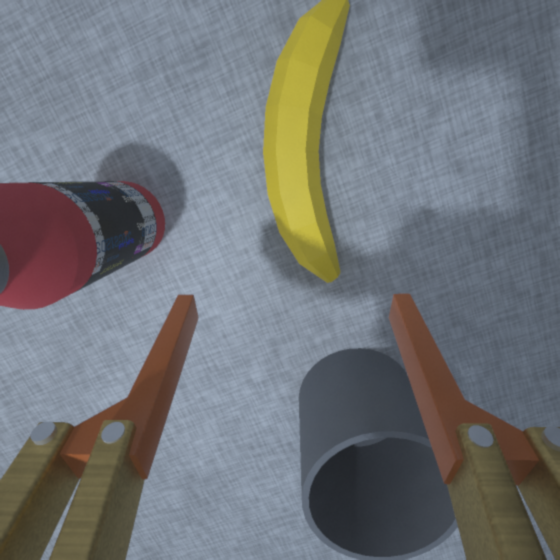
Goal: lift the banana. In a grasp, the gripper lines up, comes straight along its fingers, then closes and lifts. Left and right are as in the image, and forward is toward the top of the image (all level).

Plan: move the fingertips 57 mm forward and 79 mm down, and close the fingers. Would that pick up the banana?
No
